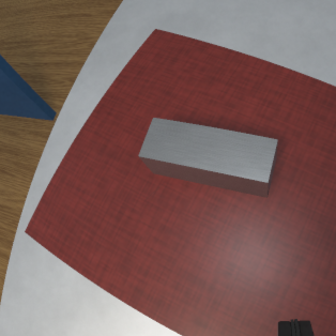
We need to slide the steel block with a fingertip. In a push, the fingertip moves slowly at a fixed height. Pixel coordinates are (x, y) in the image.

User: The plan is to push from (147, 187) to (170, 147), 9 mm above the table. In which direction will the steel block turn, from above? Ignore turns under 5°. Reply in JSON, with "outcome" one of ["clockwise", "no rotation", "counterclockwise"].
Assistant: {"outcome": "clockwise"}
